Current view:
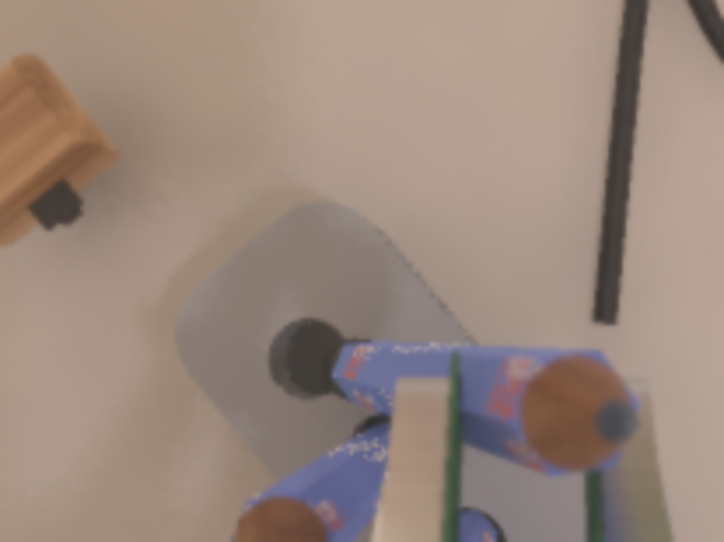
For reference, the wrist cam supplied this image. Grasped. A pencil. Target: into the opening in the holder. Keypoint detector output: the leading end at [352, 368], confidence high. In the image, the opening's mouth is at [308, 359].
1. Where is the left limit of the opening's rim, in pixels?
[268, 359]

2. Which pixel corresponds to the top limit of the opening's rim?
[309, 318]

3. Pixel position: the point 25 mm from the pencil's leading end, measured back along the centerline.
[374, 373]

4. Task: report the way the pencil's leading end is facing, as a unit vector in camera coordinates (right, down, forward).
[-0.23, 0.05, 0.97]

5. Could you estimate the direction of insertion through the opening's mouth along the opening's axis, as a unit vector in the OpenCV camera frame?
[0.00, 0.06, 1.00]

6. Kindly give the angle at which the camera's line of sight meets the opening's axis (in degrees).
8

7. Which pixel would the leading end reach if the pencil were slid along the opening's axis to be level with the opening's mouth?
[352, 368]

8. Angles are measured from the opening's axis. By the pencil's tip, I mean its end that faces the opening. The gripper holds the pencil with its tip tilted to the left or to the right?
The tip is tilted to the left.

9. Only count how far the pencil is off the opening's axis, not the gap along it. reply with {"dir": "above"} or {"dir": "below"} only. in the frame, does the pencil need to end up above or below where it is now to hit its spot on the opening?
{"dir": "above"}

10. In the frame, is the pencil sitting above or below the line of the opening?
Below
